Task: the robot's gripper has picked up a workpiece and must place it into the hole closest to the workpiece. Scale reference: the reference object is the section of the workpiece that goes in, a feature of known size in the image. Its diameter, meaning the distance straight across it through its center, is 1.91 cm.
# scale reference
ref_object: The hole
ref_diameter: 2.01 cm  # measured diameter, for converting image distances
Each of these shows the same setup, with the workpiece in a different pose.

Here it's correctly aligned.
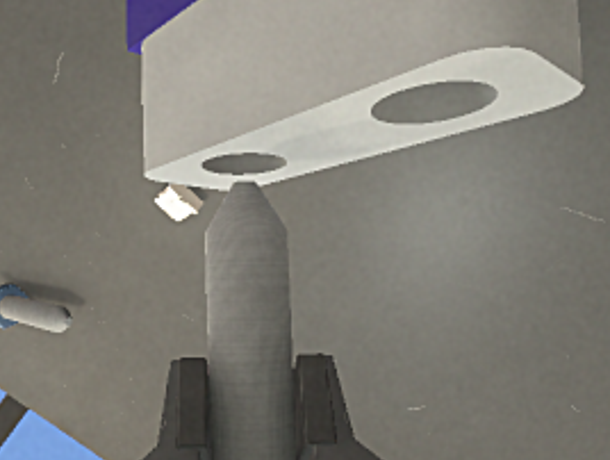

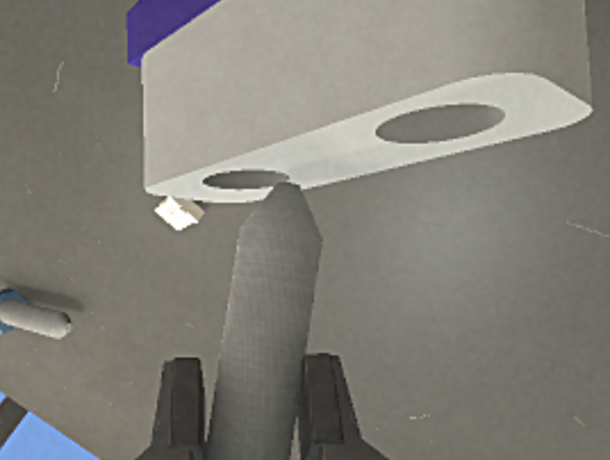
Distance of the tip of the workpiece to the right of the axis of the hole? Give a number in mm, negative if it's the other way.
9.8

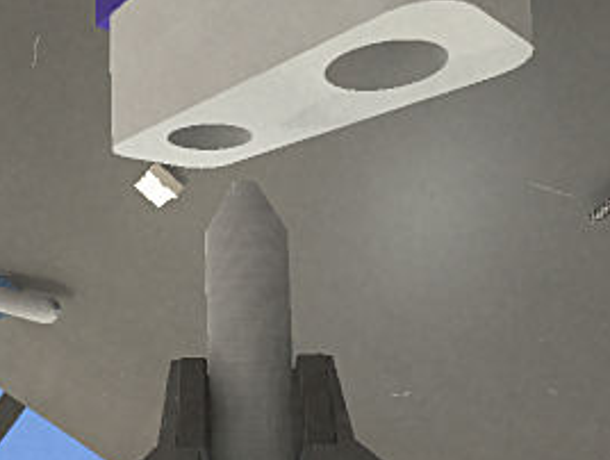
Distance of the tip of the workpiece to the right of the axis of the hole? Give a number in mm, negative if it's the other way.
7.7

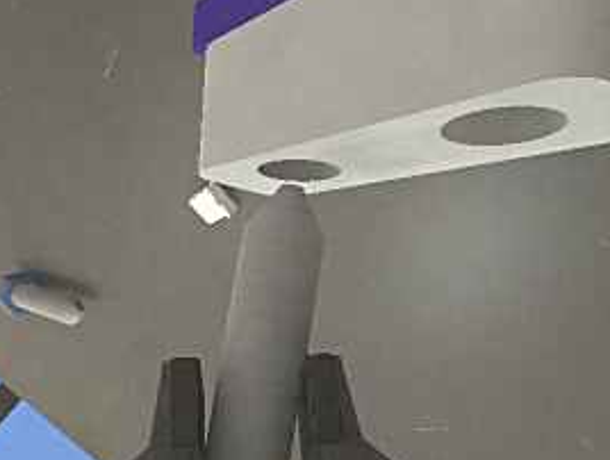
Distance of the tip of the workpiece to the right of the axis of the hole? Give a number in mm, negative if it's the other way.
-1.4

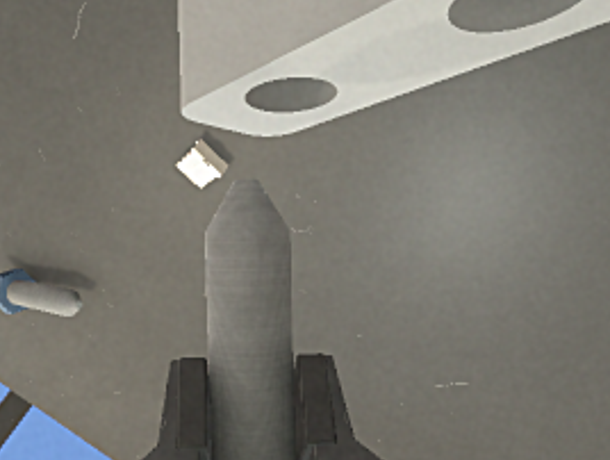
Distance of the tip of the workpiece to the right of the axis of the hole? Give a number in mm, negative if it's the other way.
-10.4

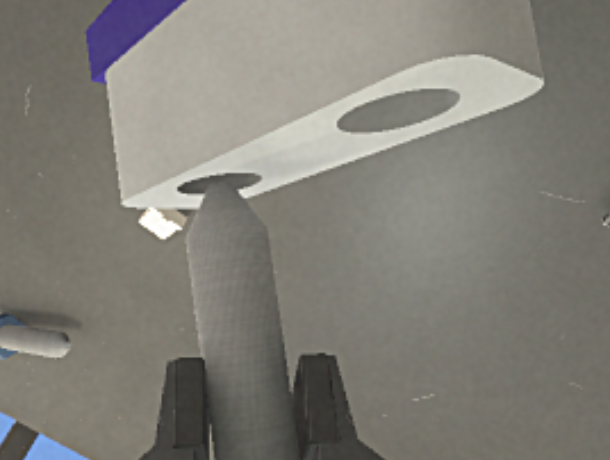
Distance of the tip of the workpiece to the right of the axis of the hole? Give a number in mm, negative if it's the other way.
0.0

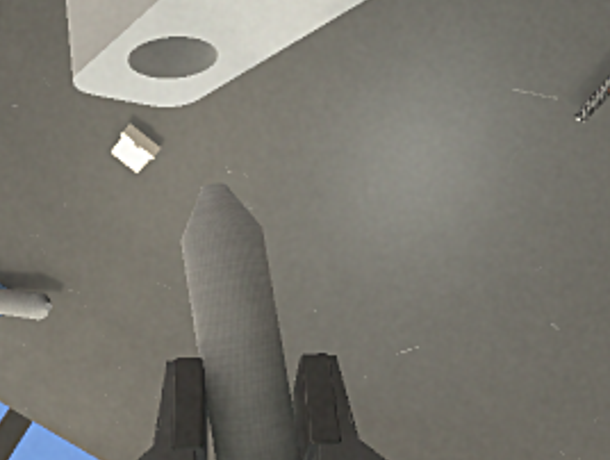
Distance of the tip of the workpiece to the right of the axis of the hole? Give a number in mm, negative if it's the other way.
6.2

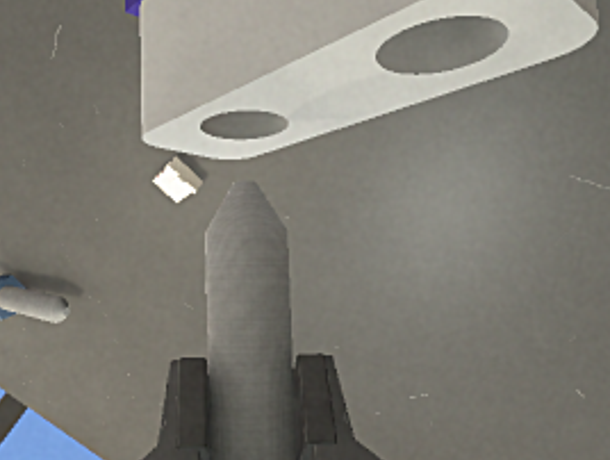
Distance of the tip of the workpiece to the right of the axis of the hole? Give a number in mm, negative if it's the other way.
-0.2
